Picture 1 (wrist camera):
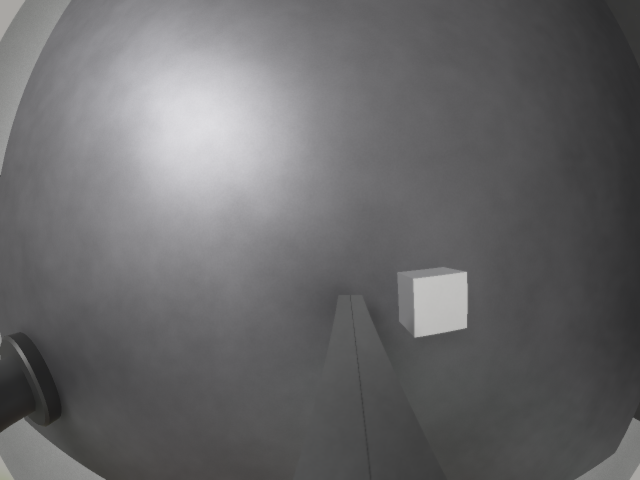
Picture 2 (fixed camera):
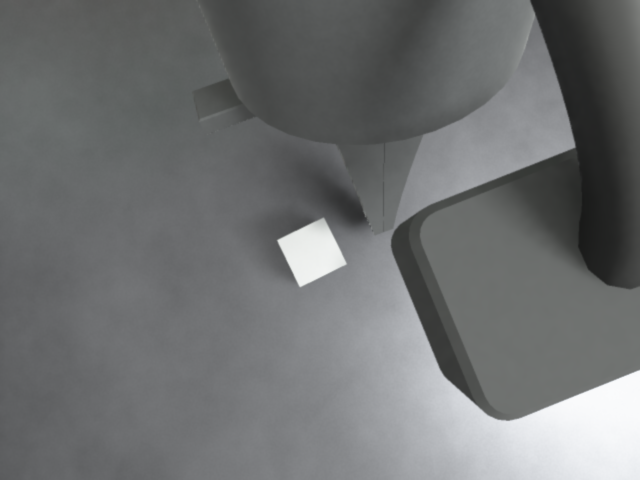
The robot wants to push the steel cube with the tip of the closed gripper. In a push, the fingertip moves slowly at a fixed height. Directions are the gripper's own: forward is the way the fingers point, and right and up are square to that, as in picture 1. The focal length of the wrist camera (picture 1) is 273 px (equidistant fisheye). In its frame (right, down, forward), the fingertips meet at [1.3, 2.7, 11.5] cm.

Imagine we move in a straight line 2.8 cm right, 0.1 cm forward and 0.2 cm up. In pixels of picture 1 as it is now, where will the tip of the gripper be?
[410, 299]

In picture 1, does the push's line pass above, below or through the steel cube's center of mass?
Through it

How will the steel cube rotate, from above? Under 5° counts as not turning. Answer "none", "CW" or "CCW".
none

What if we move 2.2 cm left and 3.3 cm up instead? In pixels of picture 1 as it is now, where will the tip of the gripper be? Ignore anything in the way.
[295, 232]
